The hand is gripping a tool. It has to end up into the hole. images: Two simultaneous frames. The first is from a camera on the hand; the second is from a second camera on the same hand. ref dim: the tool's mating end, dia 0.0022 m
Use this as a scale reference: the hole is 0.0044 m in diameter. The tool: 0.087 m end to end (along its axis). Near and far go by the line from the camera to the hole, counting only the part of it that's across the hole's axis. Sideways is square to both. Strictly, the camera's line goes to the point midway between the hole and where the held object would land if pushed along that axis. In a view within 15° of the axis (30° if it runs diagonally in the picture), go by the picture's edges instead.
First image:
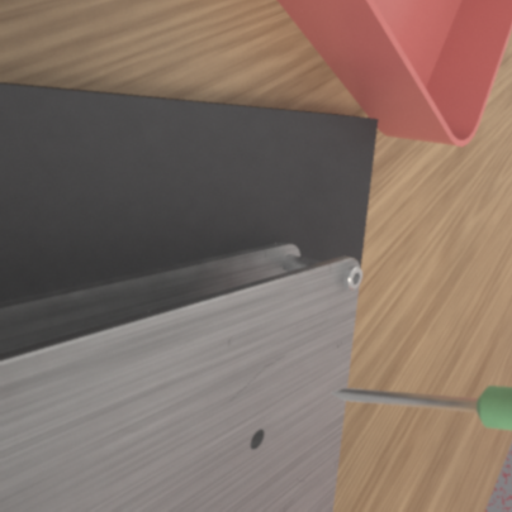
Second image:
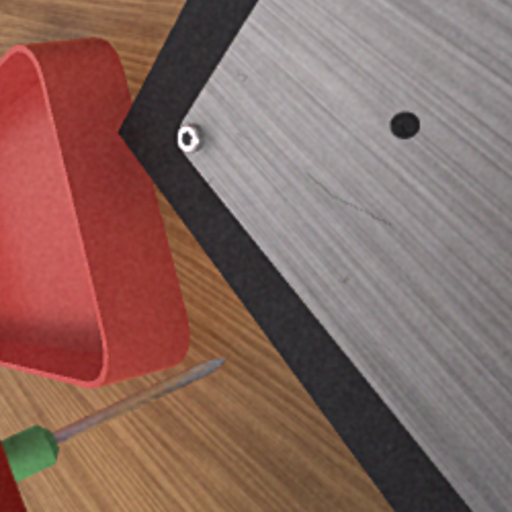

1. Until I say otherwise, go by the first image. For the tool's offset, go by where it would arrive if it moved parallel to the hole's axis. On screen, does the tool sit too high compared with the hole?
Yes
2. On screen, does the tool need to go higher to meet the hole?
No
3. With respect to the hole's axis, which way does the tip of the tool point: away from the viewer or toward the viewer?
away
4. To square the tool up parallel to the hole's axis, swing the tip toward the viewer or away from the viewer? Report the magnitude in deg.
toward, 12°
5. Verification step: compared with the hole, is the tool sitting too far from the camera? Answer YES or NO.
NO
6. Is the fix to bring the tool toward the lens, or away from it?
Away from the lens, 31.7 mm.
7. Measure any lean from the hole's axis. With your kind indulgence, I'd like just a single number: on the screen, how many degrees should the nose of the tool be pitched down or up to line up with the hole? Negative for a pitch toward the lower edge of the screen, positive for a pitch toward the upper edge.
+8°
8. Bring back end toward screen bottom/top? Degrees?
Toward screen bottom, 8°
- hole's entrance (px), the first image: [257, 439]
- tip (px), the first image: [331, 392]
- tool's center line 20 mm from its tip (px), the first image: [422, 400]
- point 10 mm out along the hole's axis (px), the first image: [291, 452]
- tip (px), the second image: [225, 358]
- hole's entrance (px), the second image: [404, 125]
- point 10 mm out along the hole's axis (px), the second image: [356, 133]
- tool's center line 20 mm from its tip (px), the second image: [117, 410]
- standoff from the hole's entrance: 0.0319 m
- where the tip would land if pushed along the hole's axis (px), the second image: [374, 318]
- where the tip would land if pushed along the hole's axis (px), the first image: [200, 351]
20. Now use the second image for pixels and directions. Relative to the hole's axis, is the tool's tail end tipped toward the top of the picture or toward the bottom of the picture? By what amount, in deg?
down, 11°
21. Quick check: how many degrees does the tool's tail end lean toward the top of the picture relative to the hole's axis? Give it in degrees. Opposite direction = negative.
-11
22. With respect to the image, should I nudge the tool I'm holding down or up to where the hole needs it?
up
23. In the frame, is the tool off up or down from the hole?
down
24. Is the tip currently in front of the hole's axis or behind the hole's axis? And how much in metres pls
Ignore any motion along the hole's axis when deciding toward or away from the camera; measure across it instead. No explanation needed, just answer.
behind, 0.0167 m
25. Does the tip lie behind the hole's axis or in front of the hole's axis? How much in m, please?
behind, 0.0167 m
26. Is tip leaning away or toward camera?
toward
